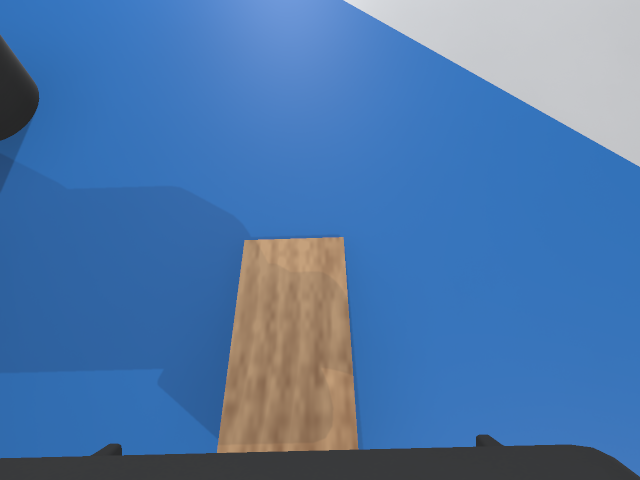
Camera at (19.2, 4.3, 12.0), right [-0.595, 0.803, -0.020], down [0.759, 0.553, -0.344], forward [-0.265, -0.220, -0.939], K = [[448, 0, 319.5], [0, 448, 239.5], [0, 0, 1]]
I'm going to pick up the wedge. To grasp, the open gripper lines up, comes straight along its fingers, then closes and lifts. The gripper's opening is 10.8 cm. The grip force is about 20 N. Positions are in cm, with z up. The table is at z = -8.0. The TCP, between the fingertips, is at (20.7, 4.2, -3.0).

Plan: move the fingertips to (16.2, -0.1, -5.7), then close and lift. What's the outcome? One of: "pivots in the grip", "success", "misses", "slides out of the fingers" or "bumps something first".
misses
